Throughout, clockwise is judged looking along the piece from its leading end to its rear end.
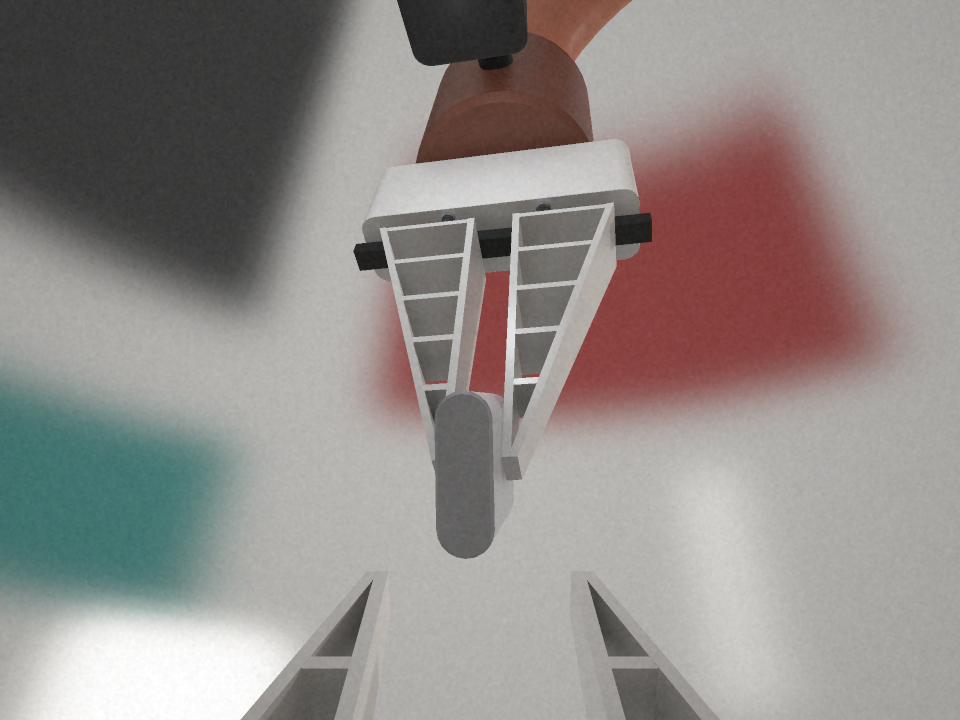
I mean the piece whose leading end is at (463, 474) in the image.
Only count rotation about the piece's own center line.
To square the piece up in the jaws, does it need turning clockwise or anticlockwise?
anticlockwise
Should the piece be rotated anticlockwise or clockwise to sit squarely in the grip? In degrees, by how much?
2.5° anticlockwise
